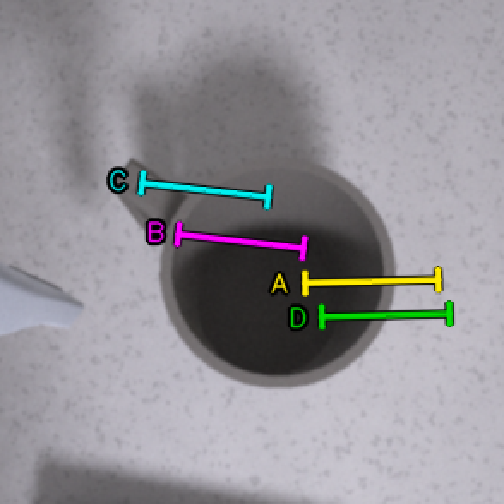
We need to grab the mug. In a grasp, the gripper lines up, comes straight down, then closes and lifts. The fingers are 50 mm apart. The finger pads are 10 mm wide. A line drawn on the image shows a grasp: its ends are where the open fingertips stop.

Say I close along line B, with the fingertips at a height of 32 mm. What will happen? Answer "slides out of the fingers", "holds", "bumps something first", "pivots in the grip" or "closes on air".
bumps something first
